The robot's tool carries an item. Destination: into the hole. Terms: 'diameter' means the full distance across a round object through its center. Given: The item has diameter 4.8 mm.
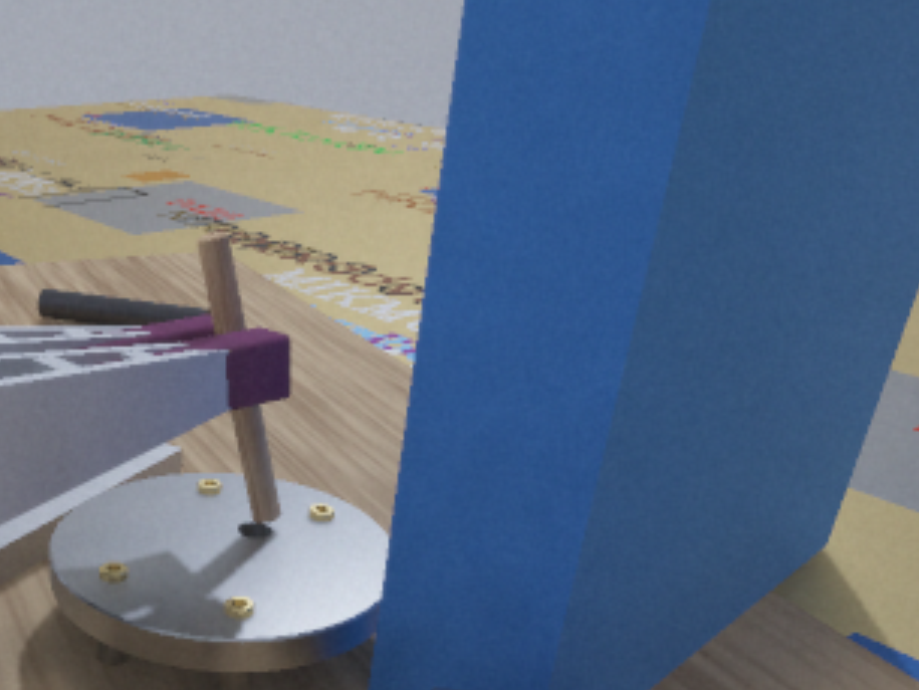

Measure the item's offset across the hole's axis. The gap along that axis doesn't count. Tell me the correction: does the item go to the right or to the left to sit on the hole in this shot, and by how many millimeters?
To the left, 1.8 millimeters

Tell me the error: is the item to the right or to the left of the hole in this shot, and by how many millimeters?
To the right, 1.8 millimeters

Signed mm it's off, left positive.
-1.8 mm

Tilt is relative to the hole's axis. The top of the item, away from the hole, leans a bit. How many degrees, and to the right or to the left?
13.9° to the left

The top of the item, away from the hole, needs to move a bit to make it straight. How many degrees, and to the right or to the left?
13.9° to the right
